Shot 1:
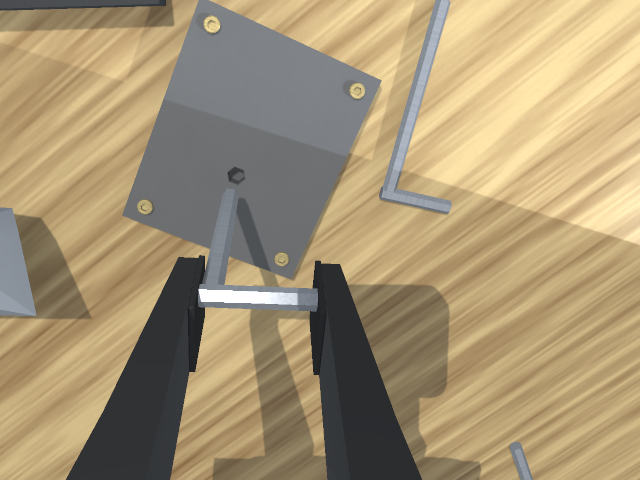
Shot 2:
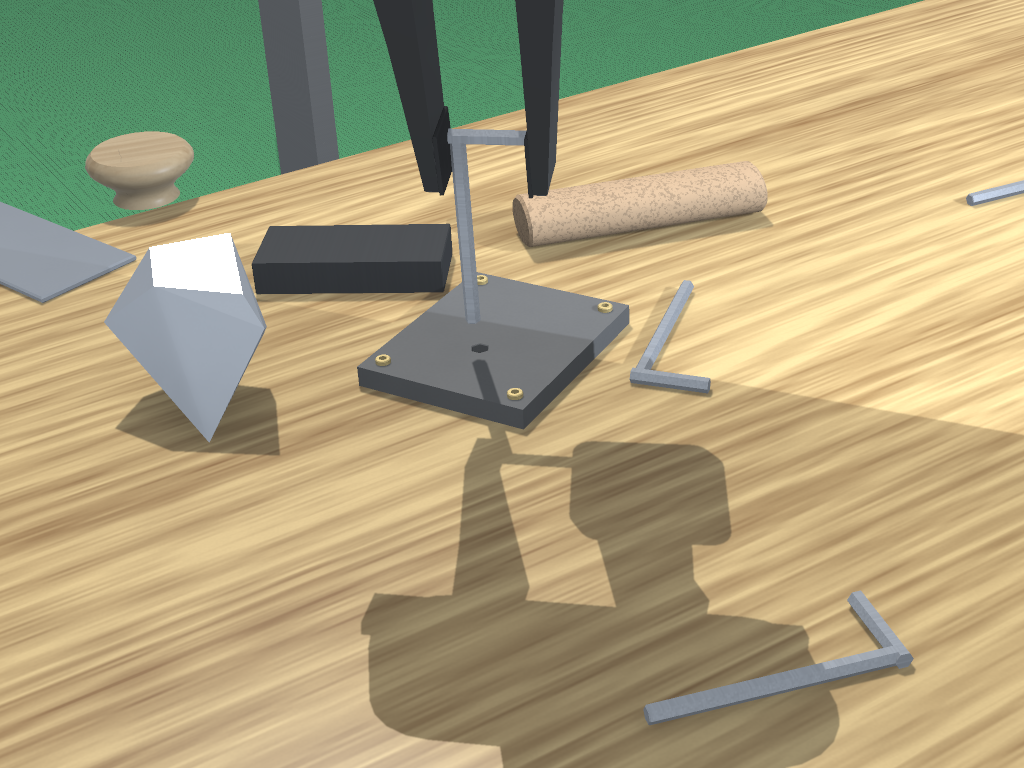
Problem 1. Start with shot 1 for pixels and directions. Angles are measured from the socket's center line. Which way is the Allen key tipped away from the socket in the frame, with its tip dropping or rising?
rising
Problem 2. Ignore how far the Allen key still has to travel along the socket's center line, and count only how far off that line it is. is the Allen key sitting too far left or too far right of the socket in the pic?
too far left
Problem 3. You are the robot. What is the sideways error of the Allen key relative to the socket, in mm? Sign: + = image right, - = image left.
-1.0 mm
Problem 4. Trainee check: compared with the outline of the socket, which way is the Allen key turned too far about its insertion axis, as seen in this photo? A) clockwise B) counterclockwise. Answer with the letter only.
B
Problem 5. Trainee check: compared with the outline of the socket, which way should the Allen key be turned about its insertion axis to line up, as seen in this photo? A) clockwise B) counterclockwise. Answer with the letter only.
A
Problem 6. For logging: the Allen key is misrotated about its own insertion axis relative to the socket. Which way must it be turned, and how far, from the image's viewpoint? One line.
clockwise 20 degrees
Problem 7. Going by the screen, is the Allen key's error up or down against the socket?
The error is down on the screen.
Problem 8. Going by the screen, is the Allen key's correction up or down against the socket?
The correction is up on the screen.
